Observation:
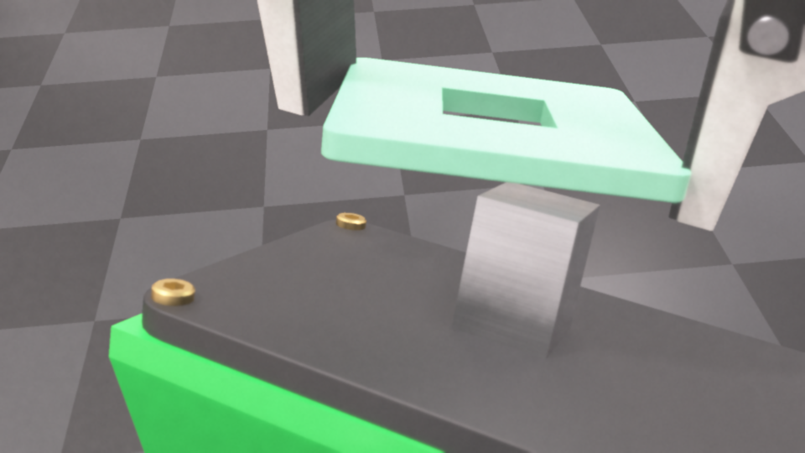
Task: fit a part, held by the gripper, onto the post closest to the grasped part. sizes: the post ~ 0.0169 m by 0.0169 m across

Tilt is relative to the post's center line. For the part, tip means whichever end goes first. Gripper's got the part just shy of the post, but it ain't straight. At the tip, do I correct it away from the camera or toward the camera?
Toward
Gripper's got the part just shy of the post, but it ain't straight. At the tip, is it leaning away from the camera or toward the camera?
Away
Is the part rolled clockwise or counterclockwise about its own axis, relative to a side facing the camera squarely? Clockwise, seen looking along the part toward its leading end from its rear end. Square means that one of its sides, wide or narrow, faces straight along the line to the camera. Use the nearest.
counterclockwise
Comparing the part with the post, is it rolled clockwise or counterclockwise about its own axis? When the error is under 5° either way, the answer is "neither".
counterclockwise
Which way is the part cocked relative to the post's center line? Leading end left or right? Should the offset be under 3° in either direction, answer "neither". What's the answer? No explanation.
neither
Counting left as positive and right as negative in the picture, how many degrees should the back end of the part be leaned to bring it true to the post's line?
-2°
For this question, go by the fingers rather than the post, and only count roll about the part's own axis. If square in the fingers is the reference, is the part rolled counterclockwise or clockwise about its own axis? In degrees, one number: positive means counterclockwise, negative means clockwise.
+23
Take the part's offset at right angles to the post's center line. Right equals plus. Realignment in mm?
10.3 mm
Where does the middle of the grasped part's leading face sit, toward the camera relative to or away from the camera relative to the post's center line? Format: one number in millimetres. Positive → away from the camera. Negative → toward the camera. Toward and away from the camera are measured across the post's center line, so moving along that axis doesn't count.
+2.4
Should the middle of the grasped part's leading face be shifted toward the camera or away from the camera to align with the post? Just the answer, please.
toward
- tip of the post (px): [540, 200]
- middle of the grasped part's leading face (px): [492, 130]
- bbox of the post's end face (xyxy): [477, 181, 600, 222]
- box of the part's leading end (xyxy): [318, 77, 688, 205]
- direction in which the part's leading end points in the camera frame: [-0.12, 0.92, 0.38]
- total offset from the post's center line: 10.6 mm
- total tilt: 7°
